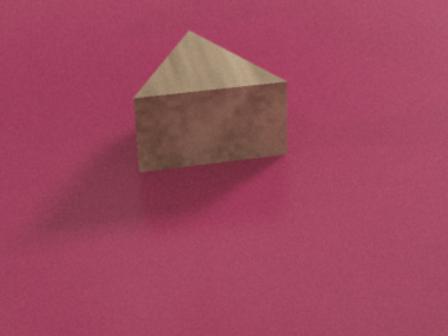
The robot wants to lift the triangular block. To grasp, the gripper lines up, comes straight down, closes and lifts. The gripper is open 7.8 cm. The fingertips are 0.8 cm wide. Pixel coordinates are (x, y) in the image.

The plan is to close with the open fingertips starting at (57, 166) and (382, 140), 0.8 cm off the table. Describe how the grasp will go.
The fingers miss it, and close on air.
